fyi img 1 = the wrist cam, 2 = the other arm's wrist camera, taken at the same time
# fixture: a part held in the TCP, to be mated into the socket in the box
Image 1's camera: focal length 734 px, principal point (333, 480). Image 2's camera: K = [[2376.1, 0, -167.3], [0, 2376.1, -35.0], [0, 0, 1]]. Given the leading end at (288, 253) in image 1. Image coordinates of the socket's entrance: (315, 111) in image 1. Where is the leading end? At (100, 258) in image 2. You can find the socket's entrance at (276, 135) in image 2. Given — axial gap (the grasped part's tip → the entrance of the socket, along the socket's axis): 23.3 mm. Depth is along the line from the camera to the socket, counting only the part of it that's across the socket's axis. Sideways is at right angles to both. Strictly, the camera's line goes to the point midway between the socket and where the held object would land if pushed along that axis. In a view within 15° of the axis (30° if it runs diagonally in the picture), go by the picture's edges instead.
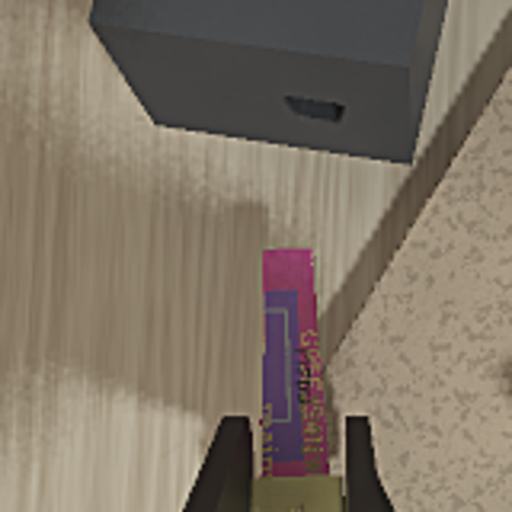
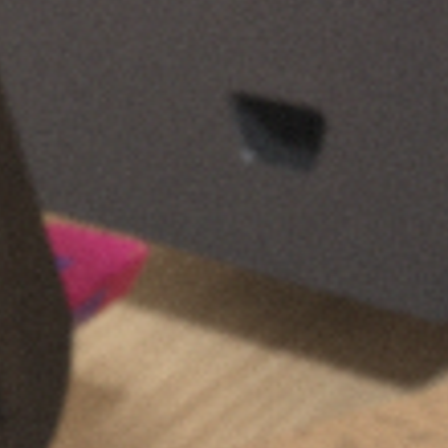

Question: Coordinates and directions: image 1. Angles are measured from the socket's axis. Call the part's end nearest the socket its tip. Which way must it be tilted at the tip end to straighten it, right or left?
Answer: right

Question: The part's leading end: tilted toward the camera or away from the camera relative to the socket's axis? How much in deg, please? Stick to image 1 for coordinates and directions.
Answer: Away, 8 degrees

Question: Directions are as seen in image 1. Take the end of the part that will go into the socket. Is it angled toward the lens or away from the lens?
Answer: Away from the lens

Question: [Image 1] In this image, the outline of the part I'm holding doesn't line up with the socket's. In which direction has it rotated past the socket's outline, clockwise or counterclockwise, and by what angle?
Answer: Clockwise, 6°.

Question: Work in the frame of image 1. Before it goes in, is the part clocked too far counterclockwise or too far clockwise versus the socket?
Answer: clockwise

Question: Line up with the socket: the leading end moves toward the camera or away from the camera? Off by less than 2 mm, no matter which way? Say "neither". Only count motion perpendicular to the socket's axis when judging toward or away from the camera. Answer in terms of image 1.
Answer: Toward

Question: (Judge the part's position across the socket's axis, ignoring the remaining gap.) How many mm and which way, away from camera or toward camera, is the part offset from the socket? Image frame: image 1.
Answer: 3.6 mm away from the camera.
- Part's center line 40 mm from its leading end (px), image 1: (297, 485)
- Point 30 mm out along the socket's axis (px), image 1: (276, 284)
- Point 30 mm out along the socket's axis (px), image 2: (43, 240)
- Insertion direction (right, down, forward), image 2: [0.73, -0.23, 0.65]
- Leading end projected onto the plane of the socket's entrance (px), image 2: (277, 175)
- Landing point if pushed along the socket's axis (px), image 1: (318, 123)
